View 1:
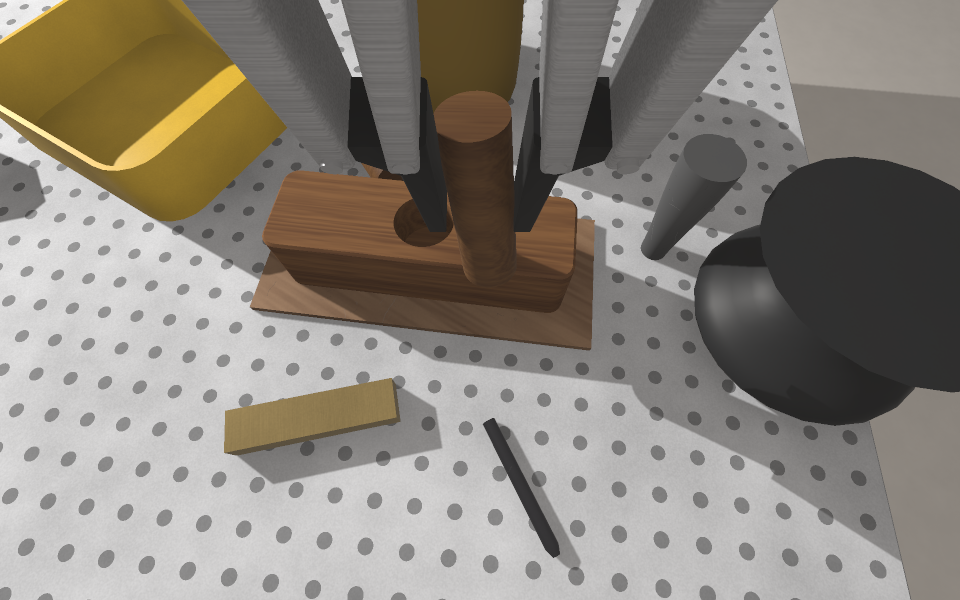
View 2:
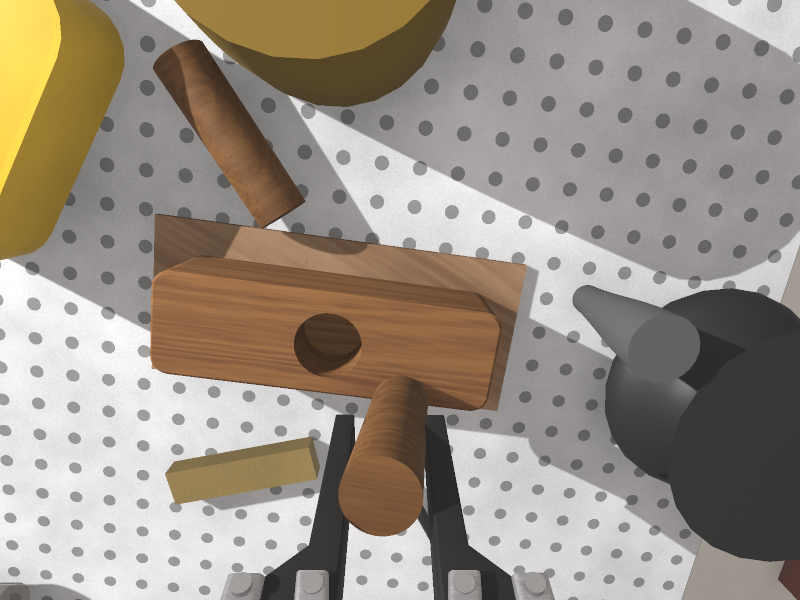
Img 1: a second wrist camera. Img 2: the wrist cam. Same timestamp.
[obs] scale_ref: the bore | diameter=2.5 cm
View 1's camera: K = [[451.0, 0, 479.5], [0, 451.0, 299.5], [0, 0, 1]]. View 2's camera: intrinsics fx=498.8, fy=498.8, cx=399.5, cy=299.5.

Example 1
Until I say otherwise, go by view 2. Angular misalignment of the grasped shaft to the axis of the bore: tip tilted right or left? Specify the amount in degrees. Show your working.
Tip at (400, 402)
50 mm back along its center line: (387, 463)
If it were straight, that would be at (403, 482)
The difference has a component of 18.5 px left
At about 3.58 px/mm, that's 18.5 / 3.58 = 5.2 mm
Its back end leans asin(5.2 / 50) = 6° that way, so its tip points right
So: right, 6 degrees
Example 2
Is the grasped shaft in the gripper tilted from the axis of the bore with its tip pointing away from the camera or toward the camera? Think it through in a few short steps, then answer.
If it were straight, the grasped shaft would be seen about 26° from end-on
It's seen about 20° from end-on
Its back end leans 26 - 20 = 6° toward the camera, so its tip points away from the camera
So: away
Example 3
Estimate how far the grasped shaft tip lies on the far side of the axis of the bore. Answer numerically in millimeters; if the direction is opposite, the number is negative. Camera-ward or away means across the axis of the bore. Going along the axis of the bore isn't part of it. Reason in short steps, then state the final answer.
View 2: tip at (400, 402), bore at (327, 345)
View 1: tip at (489, 265), bore at (423, 221)
Let g be the gap along the axis, d the offset away from view 2's camera, and s the offset to the right in view 2
s ≈ 29.6 mm
In view 2 it looks 10.8 mm out along the axis: 0.36 g + 0.91 d - 0.21 s = 10.8
In view 1 it looks -21.0 mm out along the axis: 0.58 g - 0.77 d - 0.27 s = -21.0
Solving: g = 1.6 mm, d = 18.1 mm
So: 18.1
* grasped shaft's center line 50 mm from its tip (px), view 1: (477, 166)
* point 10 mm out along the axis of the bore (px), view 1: (421, 206)
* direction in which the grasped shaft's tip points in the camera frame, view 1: [0.09, 0.51, 0.85]
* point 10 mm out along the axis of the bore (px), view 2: (324, 355)
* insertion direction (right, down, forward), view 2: [-0.02, -0.25, 0.97]
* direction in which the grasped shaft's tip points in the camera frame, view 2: [0.07, -0.14, 0.99]
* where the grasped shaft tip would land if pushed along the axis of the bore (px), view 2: (400, 400)
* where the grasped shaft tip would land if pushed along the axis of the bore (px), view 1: (489, 267)
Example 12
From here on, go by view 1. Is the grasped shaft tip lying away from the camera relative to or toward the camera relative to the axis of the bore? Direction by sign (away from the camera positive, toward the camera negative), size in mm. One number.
-24.3
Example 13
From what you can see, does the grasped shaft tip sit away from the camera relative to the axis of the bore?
no
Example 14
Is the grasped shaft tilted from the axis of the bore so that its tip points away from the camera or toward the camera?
toward
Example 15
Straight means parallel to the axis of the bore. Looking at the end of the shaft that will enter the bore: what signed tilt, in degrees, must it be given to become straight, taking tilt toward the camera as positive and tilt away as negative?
-7°
